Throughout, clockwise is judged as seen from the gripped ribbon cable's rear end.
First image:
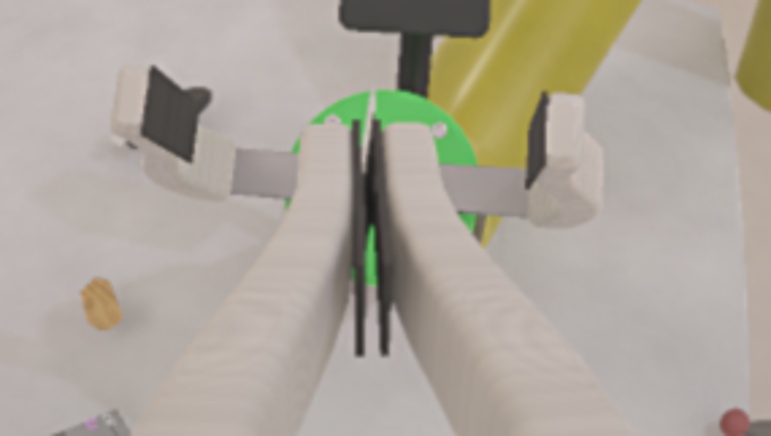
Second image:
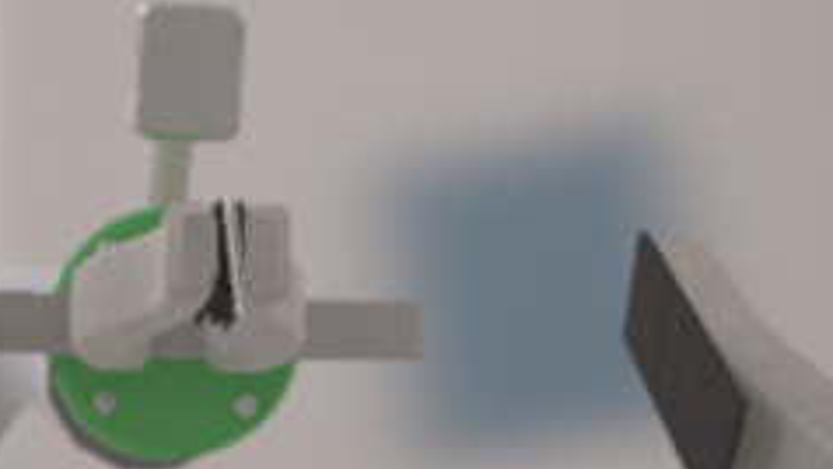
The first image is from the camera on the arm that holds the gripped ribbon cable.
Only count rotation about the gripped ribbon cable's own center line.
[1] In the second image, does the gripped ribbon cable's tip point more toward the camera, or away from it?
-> Toward
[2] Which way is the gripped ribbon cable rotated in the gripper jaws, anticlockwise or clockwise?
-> Clockwise
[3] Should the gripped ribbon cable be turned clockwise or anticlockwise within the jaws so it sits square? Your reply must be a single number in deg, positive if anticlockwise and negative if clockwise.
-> 7
